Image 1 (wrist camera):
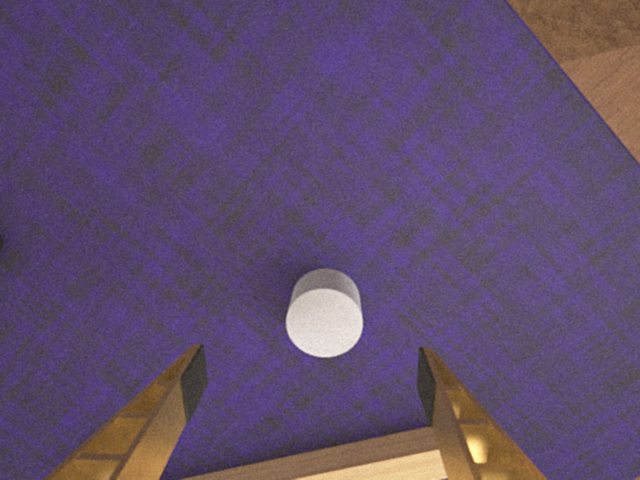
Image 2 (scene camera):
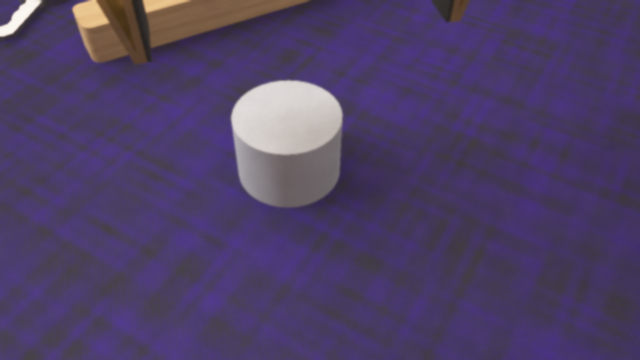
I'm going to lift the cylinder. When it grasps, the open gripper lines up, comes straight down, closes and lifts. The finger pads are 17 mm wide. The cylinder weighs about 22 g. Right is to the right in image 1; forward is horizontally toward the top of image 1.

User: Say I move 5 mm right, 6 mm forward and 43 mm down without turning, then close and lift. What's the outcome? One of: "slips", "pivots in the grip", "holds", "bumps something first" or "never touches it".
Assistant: holds

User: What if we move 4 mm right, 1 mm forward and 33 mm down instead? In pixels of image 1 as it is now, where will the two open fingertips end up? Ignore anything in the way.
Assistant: (237, 319) and (412, 320)
